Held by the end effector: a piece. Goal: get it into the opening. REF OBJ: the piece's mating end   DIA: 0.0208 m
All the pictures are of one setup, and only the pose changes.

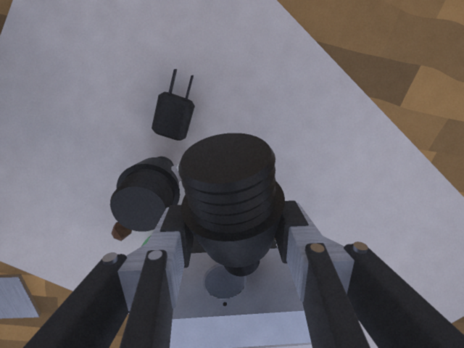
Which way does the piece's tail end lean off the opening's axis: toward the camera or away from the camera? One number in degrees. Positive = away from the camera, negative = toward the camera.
-11.3
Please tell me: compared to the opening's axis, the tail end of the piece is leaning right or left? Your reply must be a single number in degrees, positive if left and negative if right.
+4.5

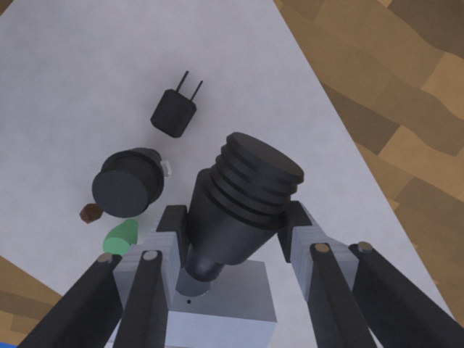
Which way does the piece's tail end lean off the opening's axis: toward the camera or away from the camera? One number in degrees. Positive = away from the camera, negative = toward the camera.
+0.4
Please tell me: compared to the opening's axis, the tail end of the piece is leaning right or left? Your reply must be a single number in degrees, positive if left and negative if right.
-15.5

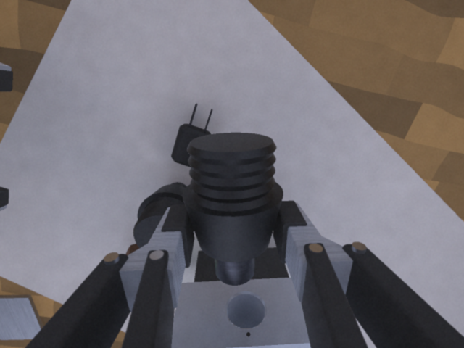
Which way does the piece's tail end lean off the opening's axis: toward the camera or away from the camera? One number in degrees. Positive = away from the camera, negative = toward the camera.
+1.2
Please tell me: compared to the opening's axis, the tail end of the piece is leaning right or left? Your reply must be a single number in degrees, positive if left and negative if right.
+0.1

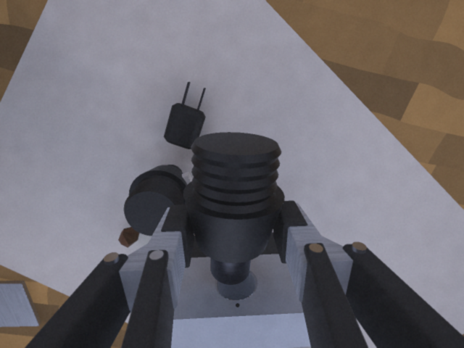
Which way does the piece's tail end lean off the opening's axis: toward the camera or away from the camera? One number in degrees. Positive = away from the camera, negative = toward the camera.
-0.4
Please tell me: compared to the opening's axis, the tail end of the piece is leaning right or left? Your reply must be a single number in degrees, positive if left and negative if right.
-3.7

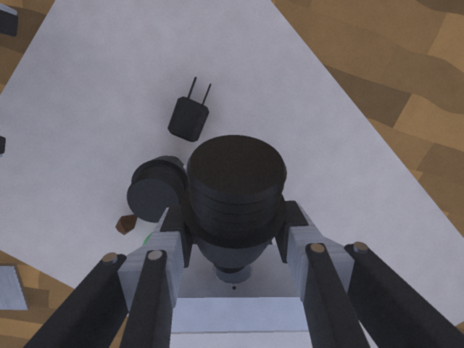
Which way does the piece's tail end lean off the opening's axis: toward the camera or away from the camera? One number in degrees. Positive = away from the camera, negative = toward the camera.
-19.5
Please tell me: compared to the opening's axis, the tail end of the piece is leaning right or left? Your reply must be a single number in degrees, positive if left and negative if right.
-1.1

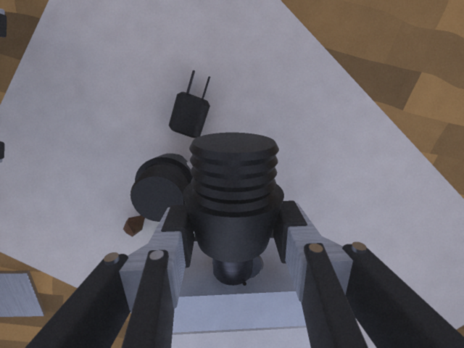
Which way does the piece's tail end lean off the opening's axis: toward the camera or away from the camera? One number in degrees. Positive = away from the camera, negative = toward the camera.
+1.2
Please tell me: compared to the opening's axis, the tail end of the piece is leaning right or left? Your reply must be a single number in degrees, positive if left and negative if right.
-1.9

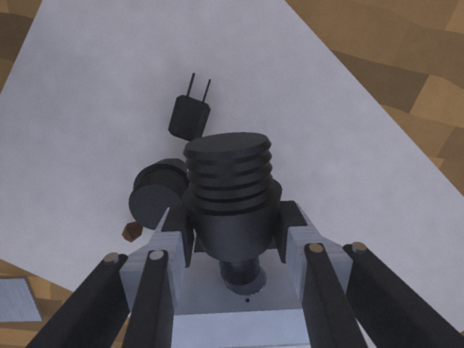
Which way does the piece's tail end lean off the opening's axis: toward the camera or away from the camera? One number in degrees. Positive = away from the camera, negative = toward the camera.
+2.8
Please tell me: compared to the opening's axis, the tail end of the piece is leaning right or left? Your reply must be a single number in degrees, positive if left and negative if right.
+4.3

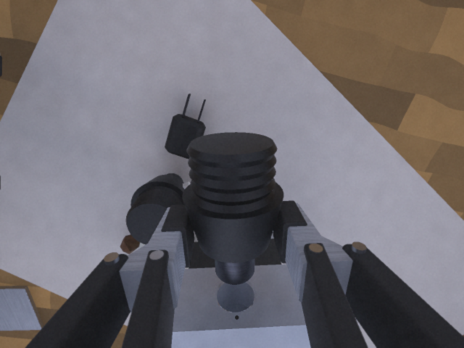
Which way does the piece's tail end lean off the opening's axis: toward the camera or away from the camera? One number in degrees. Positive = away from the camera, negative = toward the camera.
0.0
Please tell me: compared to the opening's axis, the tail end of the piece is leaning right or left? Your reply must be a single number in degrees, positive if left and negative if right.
0.0
